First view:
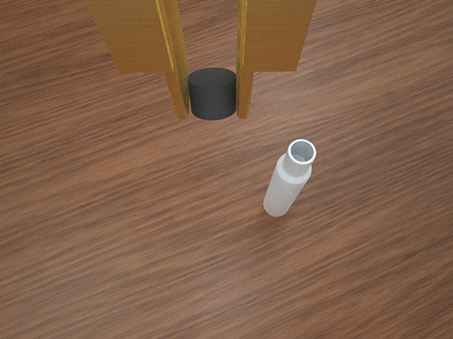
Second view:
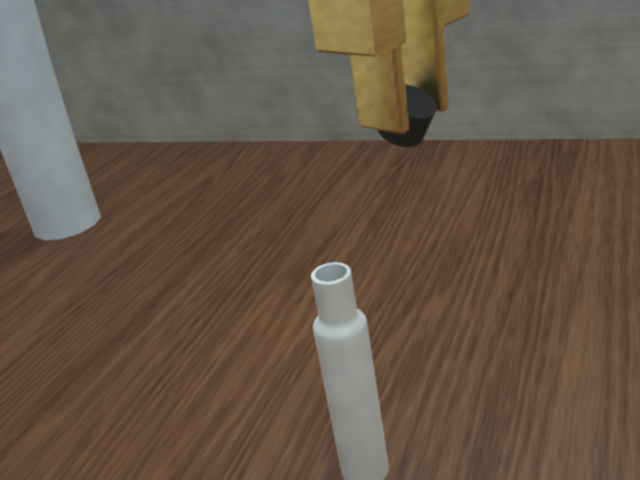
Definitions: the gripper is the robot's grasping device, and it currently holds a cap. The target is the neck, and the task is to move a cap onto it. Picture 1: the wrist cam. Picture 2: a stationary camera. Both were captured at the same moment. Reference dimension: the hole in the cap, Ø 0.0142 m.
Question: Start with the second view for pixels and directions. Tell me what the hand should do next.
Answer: Swing the cap's back end 22° left and 21° farther from the camera, pivoting on its leading end. Move the cap 29.6 mm left and 28.2 mm closer to the camera. Then guide it straight on.
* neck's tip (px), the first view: (302, 151)
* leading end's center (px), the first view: (213, 109)
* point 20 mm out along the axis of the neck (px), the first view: (311, 131)
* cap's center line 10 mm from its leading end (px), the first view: (212, 84)
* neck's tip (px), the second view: (330, 272)
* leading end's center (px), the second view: (399, 130)
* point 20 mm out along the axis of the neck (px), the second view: (321, 220)
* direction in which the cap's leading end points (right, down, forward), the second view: [-0.23, 0.64, 0.73]
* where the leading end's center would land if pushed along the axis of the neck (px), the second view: (409, 222)
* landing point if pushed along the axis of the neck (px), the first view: (216, 149)
